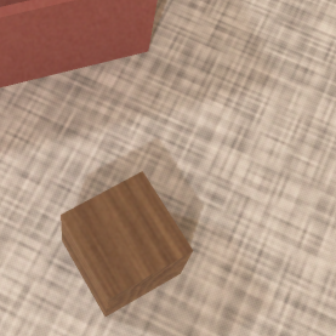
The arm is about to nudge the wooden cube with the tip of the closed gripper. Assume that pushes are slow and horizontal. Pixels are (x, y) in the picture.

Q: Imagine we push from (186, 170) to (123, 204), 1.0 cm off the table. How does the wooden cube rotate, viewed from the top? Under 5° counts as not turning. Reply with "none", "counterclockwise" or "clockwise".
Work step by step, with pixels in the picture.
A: In the picture, it goes mostly left.
The center of mass is at (123, 245). Projected to the push's height, it's at (122, 249).
The push's line passes above the center of mass.
Pushing left, above the center of mass, turns it counterclockwise.
Answer: counterclockwise
